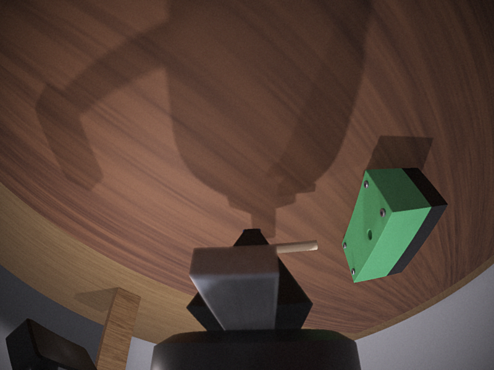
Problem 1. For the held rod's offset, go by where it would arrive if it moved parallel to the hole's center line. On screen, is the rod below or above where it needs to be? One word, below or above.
below

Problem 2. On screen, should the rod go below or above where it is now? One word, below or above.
above

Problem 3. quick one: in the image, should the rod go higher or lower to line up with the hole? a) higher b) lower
a
